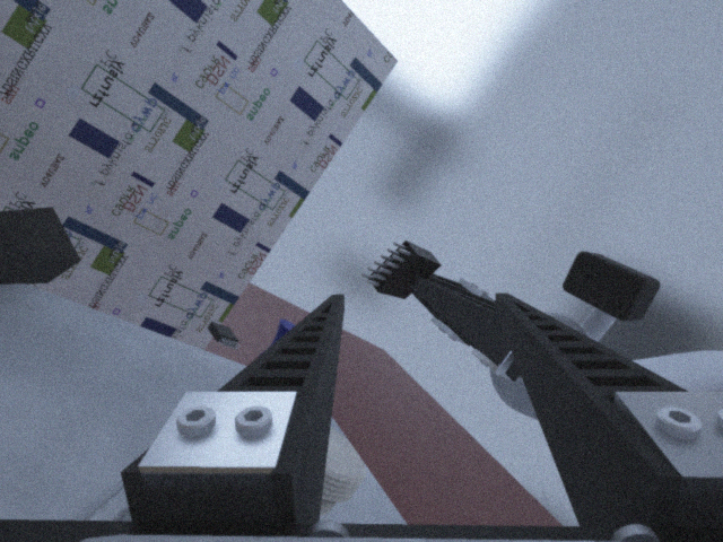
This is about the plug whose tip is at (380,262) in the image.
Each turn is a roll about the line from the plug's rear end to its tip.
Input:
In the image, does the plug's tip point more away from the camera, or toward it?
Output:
toward

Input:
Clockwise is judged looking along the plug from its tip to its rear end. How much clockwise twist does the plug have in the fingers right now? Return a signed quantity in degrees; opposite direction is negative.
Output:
17.2

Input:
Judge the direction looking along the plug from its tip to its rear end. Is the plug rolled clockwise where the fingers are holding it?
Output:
yes

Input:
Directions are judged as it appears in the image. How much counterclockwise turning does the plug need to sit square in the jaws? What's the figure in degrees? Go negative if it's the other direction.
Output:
17.2
